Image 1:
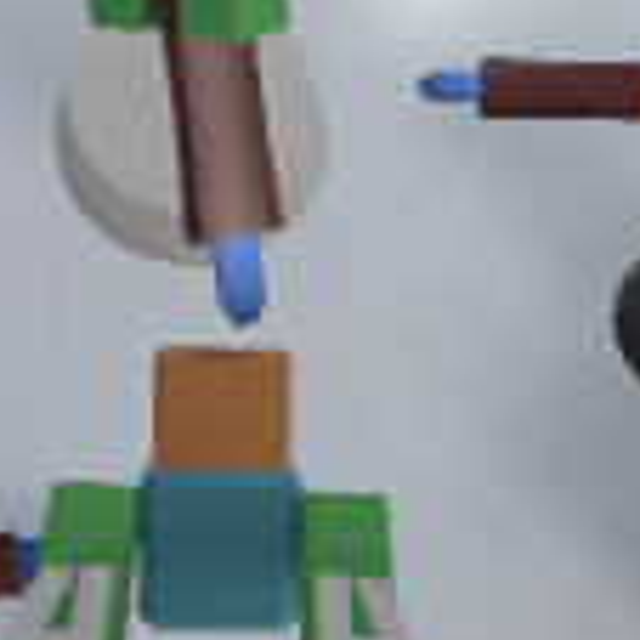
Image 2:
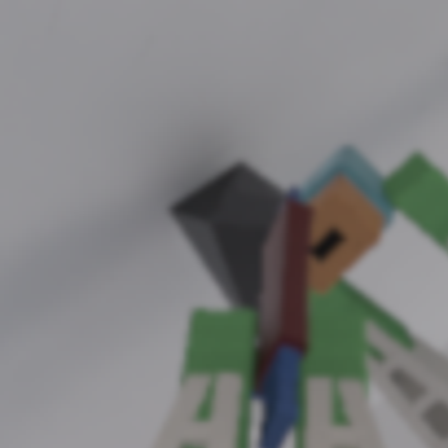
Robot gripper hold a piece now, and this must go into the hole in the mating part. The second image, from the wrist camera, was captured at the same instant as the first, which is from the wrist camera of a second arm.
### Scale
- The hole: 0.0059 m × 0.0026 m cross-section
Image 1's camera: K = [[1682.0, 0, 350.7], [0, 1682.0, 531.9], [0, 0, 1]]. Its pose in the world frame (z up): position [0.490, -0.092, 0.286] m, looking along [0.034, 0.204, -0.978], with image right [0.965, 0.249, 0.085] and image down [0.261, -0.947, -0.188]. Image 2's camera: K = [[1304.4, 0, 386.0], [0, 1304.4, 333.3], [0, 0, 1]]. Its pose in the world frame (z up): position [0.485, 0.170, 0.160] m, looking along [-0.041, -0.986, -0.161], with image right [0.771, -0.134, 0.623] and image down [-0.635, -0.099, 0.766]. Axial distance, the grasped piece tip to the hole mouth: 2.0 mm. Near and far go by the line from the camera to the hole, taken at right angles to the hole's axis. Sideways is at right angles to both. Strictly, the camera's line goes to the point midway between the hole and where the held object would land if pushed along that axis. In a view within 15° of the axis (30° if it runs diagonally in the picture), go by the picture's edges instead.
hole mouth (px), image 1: (223, 351)
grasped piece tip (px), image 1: (246, 325)
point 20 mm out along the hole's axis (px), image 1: (227, 164)
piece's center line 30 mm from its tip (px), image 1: (211, 62)
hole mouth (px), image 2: (327, 244)
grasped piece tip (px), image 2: (290, 192)
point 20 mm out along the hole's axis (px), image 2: (315, 283)
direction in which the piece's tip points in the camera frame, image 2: [-0.03, -0.61, 0.79]
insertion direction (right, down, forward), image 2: [0.05, -0.36, 0.93]
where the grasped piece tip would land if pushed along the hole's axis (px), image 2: (292, 188)
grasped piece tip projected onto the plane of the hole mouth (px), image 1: (245, 342)
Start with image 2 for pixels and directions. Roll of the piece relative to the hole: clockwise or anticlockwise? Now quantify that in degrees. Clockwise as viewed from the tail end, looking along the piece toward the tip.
Can't tell exactly from this view: somewhere between 1 deg anticlockwise and 34 deg anticlockwise. A closer look or another angle would help.
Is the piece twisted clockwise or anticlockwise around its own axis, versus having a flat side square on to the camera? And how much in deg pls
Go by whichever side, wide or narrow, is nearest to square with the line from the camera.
Unclear from this view: somewhere between 42 deg clockwise and 7 deg clockwise. A closer look or another angle would help.
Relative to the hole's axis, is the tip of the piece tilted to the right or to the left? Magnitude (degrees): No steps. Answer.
left, 10 deg
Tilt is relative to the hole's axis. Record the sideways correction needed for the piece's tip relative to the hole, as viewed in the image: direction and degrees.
Right, 10°
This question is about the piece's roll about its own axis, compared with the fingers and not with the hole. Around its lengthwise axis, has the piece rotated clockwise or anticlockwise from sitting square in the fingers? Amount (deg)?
Hard to tell from this view: probably between 46 deg clockwise and 13 deg clockwise. I'd look again from closer, or from another side.
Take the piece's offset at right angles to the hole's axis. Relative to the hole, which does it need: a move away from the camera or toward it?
away
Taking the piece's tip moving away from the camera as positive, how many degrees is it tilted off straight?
-14°
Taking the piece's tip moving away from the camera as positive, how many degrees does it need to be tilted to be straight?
14°
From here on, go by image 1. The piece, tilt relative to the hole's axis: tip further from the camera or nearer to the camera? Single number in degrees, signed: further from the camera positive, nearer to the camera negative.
15
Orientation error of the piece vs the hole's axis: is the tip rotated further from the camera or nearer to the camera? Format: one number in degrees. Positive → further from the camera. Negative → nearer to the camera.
15
